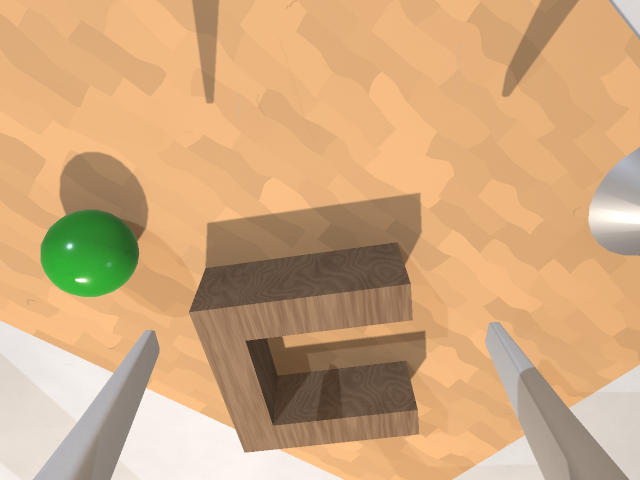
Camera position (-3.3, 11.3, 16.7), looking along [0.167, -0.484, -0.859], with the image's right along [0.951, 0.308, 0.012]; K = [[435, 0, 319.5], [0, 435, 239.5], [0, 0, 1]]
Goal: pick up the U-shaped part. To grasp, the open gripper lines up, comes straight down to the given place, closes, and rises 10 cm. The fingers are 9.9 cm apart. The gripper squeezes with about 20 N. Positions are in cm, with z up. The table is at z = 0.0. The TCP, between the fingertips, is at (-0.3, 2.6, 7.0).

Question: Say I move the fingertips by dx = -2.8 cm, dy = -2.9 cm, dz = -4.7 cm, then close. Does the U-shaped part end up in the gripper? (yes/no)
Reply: no

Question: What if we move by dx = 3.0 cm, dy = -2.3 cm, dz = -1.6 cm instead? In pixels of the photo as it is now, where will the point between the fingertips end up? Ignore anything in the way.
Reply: (377, 367)

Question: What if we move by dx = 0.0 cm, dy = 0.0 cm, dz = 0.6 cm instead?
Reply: (322, 350)

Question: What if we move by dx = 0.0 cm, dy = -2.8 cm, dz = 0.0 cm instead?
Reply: (296, 396)

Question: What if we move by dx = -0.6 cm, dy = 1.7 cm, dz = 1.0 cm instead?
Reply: (319, 313)
